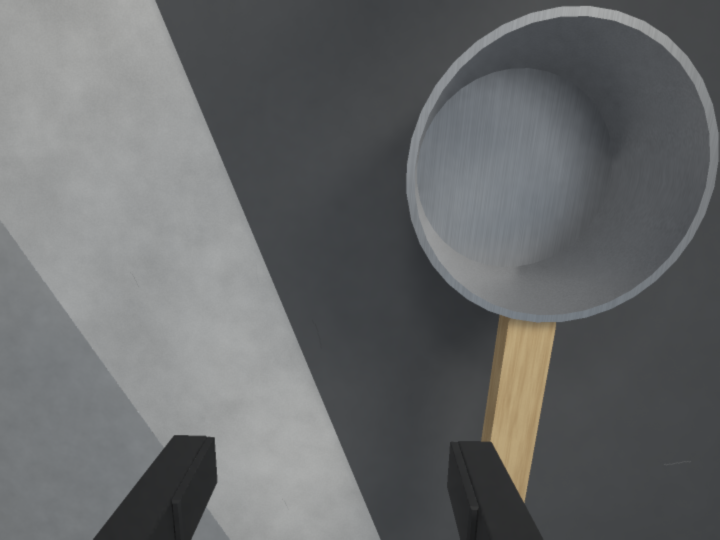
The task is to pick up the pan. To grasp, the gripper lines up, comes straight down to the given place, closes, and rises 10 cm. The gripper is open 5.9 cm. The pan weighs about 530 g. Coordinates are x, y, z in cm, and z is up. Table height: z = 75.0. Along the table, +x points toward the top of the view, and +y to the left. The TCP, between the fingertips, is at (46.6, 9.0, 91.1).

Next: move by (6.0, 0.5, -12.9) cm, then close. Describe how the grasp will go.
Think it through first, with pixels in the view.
Open fingertips: (278, 188) and (397, 190)
Their height above the table: 3.1 cm
Way in: a finger hits the pan at (407, 180).
Answer: A finger hits the pan on the way in.

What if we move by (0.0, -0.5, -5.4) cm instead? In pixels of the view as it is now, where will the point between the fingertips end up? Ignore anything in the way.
(356, 367)

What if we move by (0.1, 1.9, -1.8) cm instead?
(271, 417)

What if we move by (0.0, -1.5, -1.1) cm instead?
(389, 436)

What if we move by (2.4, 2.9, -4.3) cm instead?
(252, 316)

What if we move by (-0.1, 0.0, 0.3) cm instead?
(331, 474)

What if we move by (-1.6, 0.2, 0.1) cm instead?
(326, 517)

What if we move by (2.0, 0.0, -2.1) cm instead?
(336, 354)

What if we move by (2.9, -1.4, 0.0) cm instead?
(389, 356)
